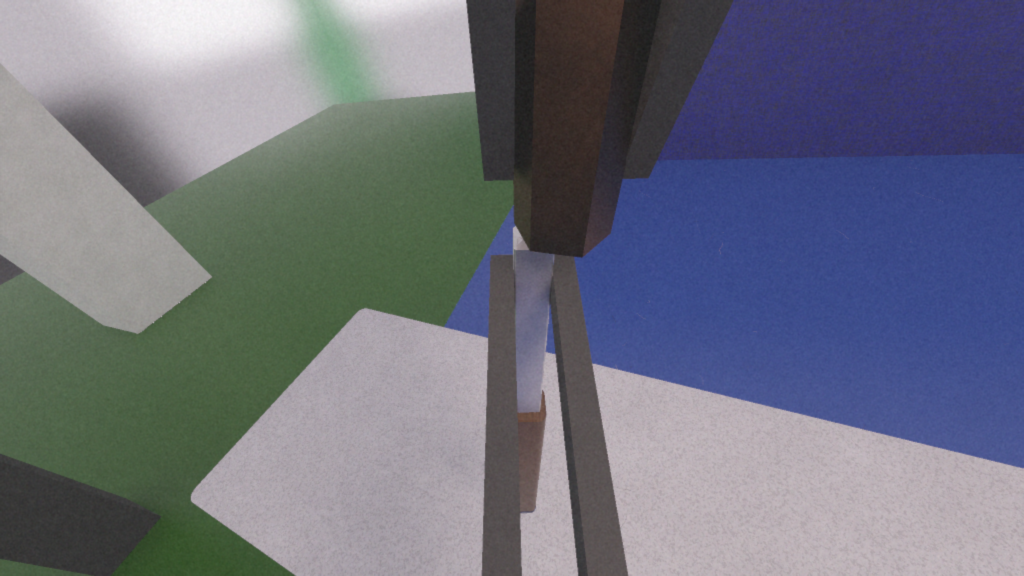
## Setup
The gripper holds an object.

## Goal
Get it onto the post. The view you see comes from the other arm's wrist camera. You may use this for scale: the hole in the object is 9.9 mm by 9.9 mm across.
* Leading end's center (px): (561, 229)
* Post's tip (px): (533, 230)
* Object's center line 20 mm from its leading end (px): (570, 137)
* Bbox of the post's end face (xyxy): [516, 221, 552, 240]
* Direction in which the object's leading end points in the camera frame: [0.02, 0.71, 0.71]
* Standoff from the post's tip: 2.5 mm
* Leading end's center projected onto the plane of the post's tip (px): (560, 238)
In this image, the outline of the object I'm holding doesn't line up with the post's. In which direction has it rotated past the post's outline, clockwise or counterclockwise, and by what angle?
Counterclockwise, 17°.
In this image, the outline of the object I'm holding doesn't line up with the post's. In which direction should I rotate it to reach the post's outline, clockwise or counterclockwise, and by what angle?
Clockwise, 17°.
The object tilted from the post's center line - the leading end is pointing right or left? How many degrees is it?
0 deg
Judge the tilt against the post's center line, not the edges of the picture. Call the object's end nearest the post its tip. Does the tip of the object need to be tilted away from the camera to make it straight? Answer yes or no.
no
